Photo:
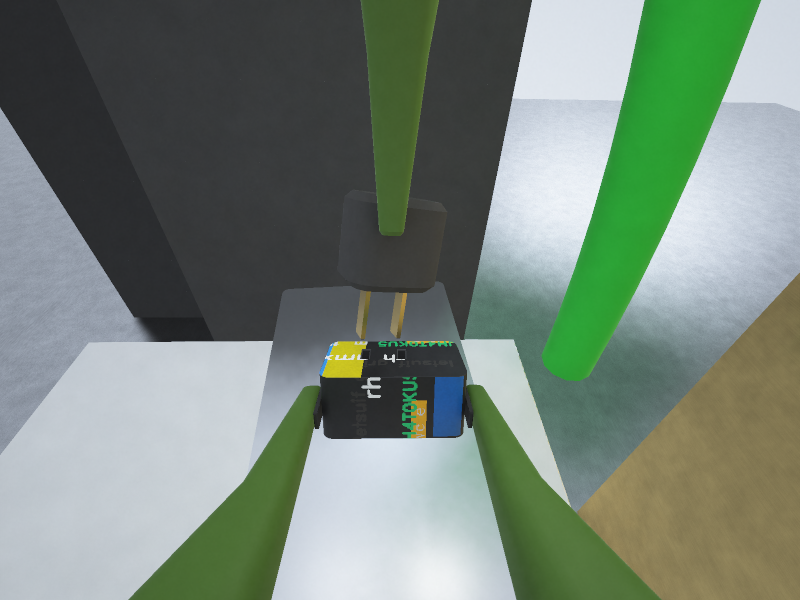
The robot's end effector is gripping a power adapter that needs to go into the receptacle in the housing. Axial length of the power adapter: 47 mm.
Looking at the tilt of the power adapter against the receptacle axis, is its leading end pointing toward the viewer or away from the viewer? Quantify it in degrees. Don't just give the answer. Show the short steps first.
Leading end at [377, 335]
30 mm back along its center line: [389, 250]
If it were straight, that would be at [376, 249]
The difference has a component of 0.0 px away from the viewer
At about 0.52 px/mm, that's 0.0 / 0.52 = 0.0 mm
Its tail end leans asin(0.0 / 30) = 0° that way
Final answer: 0°

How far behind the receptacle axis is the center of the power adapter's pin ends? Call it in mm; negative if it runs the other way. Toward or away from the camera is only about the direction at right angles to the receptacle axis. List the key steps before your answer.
Leading end at [377, 335], receptacle at [383, 353]
Gap along the axis ≈ 7.2 mm
Pushed straight in, it lands at [378, 354]
Its miss has a component of 0.6 px toward the viewer
Scale that way ≈ 1.24 px/mm
Offset = 0.6 / 1.24 = 0.5 mm
Final answer: -0.5

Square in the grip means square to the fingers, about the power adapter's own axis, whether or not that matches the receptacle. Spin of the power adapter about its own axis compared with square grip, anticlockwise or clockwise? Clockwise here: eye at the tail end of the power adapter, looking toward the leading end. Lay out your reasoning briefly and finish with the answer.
Across its leading end, its midline runs from [358, 336] to [396, 335]
Square in the fingers, that would run from [357, 333] to [398, 338]
So it's rolled about 20° anticlockwise
Final answer: Anticlockwise

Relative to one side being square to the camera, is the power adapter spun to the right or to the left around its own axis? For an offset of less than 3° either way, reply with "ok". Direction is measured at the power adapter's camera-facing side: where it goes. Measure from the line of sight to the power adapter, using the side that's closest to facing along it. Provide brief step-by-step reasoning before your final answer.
Across its leading end, its midline runs from [358, 336] to [396, 335]
Square to the camera, that would run from [357, 333] to [398, 338]
So it's rolled about 21° to the right
Final answer: Right

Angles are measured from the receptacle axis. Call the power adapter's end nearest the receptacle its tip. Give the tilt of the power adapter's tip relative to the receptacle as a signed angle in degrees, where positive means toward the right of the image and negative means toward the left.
-8°

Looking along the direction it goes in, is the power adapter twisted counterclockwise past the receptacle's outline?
Yes.

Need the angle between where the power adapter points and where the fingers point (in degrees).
6

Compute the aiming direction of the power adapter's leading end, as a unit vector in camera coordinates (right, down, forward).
[-0.14, 0.95, 0.29]

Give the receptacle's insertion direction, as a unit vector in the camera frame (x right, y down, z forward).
[0.00, 0.95, 0.30]
